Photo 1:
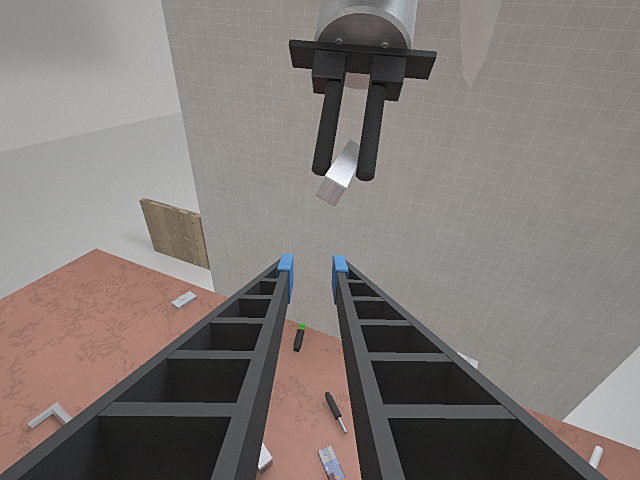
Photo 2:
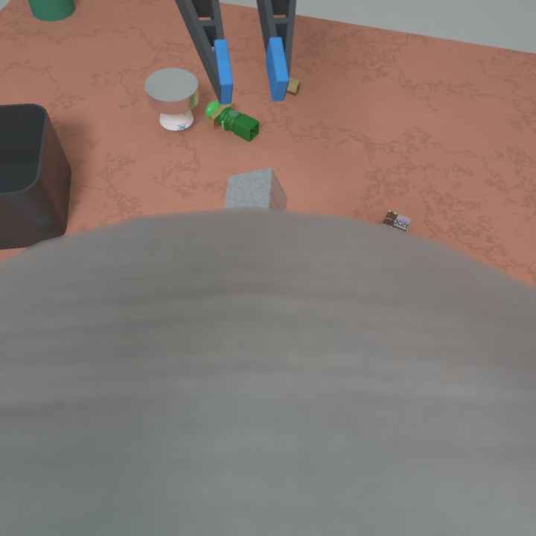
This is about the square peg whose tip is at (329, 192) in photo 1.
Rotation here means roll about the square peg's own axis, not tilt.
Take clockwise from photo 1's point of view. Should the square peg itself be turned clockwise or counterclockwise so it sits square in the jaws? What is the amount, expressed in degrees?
counterclockwise, 22.4°

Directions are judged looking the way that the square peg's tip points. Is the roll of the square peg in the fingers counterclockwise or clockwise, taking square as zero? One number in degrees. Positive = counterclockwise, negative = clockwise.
22.4

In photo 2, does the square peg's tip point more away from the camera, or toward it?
away
